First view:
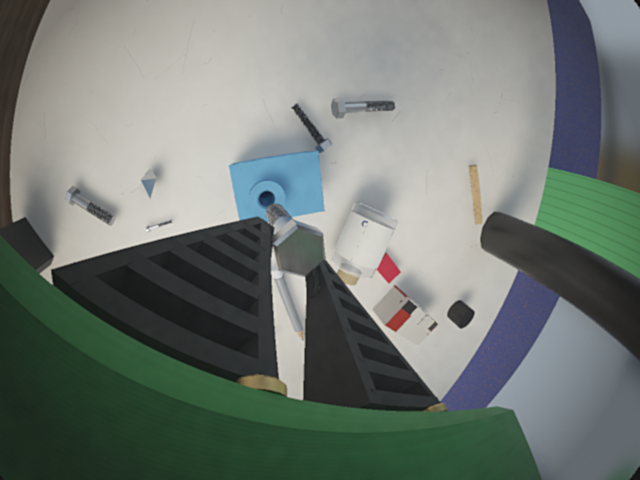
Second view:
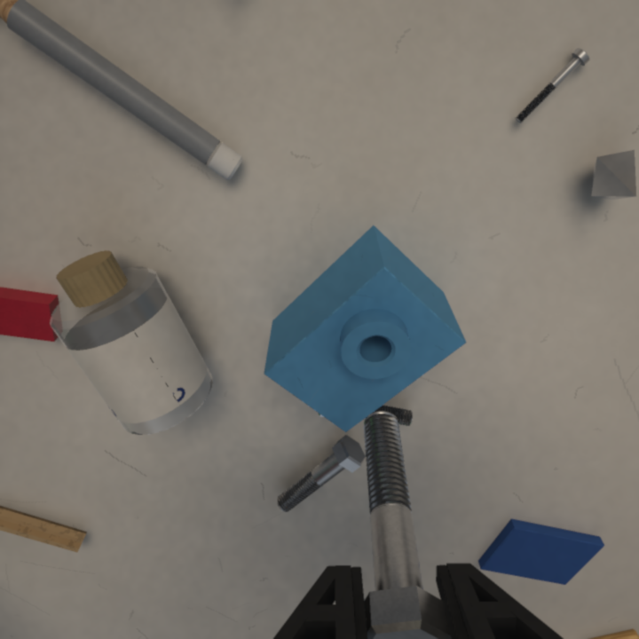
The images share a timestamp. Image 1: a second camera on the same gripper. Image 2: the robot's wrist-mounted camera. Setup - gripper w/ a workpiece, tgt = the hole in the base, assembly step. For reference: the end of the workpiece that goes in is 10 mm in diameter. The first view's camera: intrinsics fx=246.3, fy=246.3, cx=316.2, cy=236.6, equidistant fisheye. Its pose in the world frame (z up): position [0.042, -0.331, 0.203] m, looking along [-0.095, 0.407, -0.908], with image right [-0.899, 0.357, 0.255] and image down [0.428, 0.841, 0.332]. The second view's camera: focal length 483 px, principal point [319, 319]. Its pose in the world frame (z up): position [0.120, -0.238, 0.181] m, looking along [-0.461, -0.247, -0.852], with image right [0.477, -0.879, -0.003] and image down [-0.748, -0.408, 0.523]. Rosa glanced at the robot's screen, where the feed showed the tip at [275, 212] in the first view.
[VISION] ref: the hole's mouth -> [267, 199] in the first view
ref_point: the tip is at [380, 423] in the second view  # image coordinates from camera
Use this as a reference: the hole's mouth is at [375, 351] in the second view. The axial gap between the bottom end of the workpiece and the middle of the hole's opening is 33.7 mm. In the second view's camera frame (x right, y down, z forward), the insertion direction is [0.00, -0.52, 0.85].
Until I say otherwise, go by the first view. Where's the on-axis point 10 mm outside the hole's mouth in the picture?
[268, 202]

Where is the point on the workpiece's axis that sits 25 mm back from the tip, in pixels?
[283, 225]

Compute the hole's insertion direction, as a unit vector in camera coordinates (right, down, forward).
[-0.25, -0.33, 0.91]

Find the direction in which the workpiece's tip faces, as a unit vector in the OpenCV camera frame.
[-0.30, -0.31, 0.90]

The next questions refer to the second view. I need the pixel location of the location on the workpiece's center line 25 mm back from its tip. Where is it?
[389, 500]

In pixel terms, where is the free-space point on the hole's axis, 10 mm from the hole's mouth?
[378, 369]

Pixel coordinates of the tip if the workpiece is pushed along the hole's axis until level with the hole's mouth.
[370, 353]

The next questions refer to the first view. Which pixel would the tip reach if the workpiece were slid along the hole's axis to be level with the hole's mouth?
[270, 199]

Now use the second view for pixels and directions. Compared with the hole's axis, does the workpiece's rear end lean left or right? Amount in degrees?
2° left

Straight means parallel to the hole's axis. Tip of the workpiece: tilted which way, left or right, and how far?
2° to the right

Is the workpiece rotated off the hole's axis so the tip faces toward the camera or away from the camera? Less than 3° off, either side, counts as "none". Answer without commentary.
none

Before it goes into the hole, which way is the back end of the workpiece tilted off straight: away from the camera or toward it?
The back end is tilted 2° away from the camera.

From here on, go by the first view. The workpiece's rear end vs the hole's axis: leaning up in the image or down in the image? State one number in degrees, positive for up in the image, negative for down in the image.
1

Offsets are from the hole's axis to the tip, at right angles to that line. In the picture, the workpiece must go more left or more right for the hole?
More left
